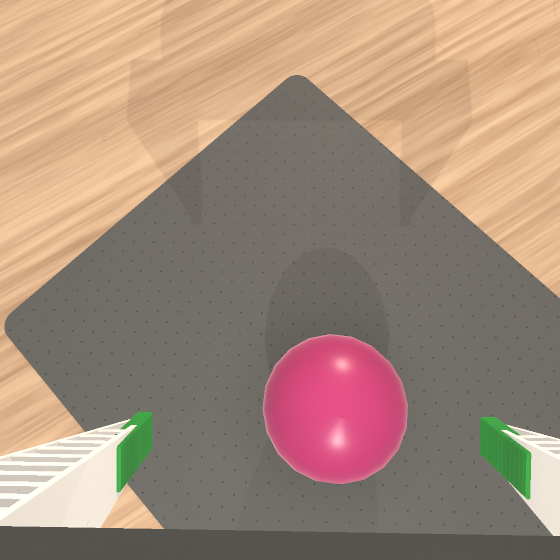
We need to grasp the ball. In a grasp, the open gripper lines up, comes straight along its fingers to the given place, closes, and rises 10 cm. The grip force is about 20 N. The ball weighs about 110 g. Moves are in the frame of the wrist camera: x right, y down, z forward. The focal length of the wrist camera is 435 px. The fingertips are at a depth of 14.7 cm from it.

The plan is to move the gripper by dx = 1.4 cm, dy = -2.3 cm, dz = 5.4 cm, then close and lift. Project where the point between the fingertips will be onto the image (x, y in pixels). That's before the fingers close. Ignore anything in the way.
(335, 342)

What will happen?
It slips out as the fingers close.

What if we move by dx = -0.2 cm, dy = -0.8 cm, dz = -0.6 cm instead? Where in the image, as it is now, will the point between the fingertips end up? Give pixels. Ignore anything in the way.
(311, 415)

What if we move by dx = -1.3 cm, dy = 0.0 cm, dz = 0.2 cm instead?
(275, 431)

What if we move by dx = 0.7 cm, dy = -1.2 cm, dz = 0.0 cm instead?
(335, 398)

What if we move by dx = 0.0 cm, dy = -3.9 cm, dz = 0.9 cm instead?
(313, 316)
